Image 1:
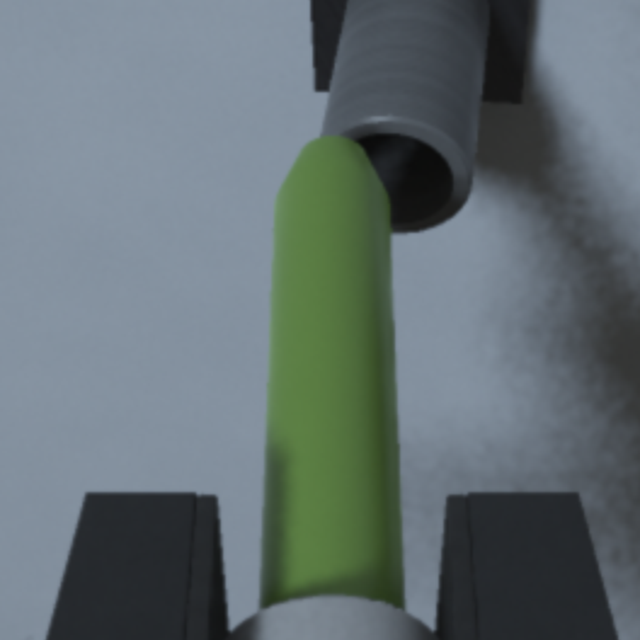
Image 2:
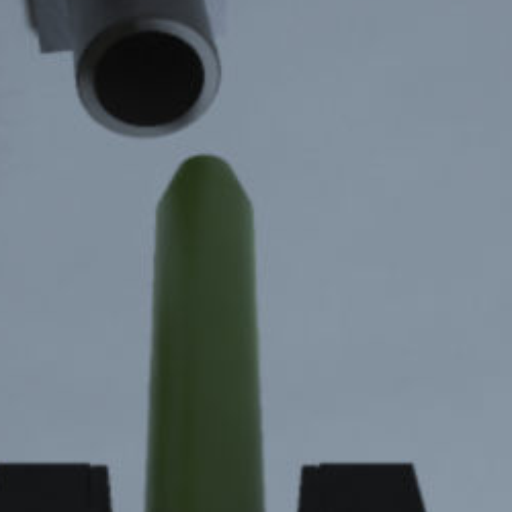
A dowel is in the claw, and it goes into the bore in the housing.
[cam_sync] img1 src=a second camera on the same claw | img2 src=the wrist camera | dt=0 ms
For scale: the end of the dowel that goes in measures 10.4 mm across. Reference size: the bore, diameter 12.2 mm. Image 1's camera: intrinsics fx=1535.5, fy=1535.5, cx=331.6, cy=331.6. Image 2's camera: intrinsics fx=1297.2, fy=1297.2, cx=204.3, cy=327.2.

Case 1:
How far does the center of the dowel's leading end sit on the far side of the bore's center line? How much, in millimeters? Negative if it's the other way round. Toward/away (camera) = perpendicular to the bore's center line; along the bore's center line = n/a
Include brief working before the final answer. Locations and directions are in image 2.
Image 2: tip at (204, 177), bore at (149, 80)
Image 1: tip at (332, 163), bore at (392, 179)
Let g be the gap along the axis, d the offset away from image 2's camera, and s the offset to the right in image 2
s ≈ 3.8 mm
In image 2 it looks 11.3 mm out along the axis: 0.55 g + 0.84 d - 0.02 s = 11.3
In image 1 it looks -0.7 mm out along the axis: 0.68 g - 0.71 d + 0.17 s = -0.7
Solving: g = 7.2 mm, d = 8.8 mm
So: 8.8
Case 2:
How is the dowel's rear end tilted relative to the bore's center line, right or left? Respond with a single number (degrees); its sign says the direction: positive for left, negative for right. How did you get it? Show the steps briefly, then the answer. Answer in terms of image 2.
Tip at (204, 177)
30 mm back along its center line: (204, 385)
If it were straight, that would be at (247, 374)
The difference has a component of 43.9 px left
At about 10.8 px/mm, that's 43.9 / 10.8 = 4.1 mm
Its rear end leans asin(4.1 / 30) = 8° that way, so its tip points right
So: 8
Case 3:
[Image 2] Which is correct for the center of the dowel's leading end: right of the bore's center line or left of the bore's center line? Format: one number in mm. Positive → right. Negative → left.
3.8
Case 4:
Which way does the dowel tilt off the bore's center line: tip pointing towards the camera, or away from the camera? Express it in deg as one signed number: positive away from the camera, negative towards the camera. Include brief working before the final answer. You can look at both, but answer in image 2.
If it were straight, the dowel would be seen about 38° from end-on
It's seen about 40° from end-on
Its rear end leans 40 - 38 = 2° away from the camera, so its tip points towards the camera
So: -2
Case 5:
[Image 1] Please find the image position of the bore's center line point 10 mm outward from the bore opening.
(381, 251)
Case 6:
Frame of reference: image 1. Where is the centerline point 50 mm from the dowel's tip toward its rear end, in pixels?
(332, 624)
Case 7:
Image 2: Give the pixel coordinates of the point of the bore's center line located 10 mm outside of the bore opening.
(159, 133)
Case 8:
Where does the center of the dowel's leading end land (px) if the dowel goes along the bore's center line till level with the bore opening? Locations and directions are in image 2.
(196, 139)
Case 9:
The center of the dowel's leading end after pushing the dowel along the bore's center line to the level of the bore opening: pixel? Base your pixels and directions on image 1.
(342, 111)
